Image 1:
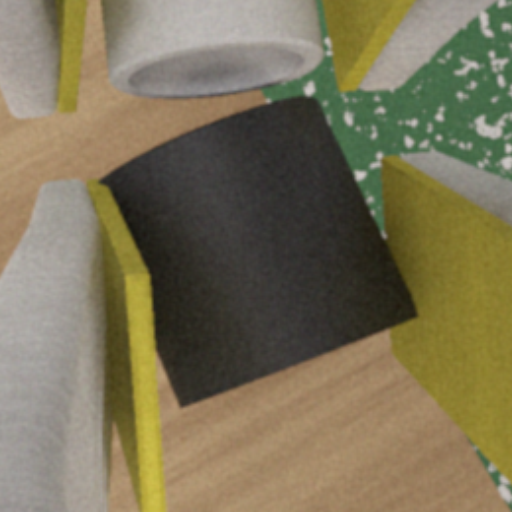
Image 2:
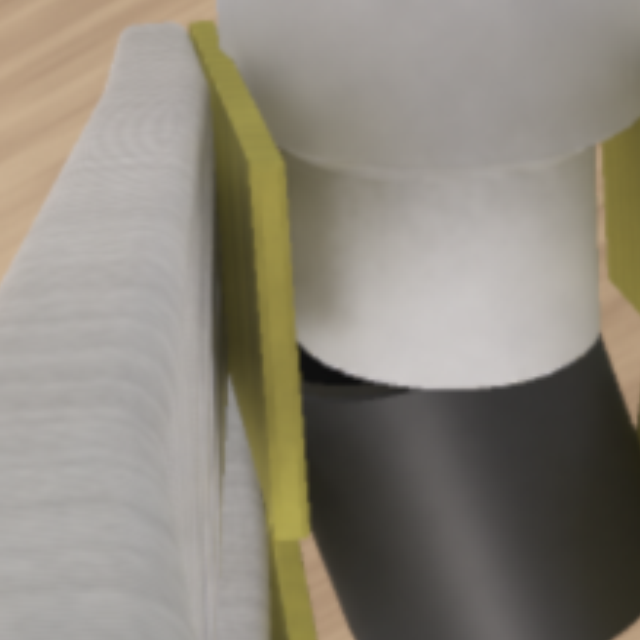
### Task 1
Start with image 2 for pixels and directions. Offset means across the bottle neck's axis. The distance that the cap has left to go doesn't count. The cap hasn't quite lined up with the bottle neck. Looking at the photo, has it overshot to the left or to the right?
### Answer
It has overshot to the left.
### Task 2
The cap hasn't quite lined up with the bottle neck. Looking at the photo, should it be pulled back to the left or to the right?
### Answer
It should be pulled back to the right.
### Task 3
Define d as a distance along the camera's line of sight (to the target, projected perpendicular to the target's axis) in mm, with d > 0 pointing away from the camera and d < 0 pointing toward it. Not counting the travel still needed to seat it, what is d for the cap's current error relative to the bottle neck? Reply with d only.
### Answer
14.4
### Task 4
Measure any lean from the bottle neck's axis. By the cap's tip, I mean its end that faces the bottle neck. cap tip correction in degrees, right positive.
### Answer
16
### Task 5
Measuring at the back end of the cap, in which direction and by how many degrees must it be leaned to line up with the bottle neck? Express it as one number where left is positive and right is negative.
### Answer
+16°
